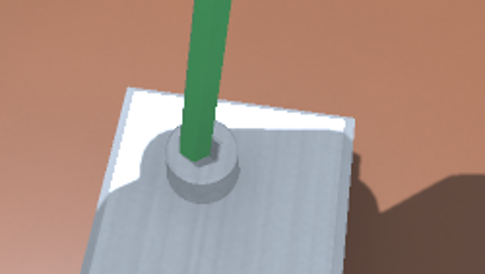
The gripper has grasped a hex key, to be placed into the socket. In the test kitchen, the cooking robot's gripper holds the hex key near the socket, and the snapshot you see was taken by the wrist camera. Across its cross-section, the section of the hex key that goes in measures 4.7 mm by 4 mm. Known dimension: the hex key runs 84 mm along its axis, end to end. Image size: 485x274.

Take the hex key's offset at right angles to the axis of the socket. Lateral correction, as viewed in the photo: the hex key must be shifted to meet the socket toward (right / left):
Right
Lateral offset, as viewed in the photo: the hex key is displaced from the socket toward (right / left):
Left
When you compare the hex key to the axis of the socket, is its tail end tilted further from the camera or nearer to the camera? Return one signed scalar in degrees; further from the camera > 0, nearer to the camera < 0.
-1.3
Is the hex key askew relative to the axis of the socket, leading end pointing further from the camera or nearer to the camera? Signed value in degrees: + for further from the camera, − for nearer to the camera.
1.3
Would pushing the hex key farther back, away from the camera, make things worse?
No
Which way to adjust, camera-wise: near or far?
Far.
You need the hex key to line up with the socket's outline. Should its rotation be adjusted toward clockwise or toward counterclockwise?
It should be adjusted toward clockwise.
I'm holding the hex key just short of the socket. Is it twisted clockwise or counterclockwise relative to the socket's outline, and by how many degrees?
Counterclockwise, 8.4 degrees.
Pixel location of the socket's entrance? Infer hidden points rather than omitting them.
(201, 148)
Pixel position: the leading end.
(194, 147)
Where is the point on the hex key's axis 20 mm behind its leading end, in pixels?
(205, 60)
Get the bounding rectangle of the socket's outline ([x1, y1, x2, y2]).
[184, 132, 218, 164]
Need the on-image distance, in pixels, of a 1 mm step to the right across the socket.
7.3
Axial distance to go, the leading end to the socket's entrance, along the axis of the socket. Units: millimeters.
6 mm
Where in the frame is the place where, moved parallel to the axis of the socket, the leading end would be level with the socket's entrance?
(196, 171)
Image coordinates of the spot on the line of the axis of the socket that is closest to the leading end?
(200, 123)
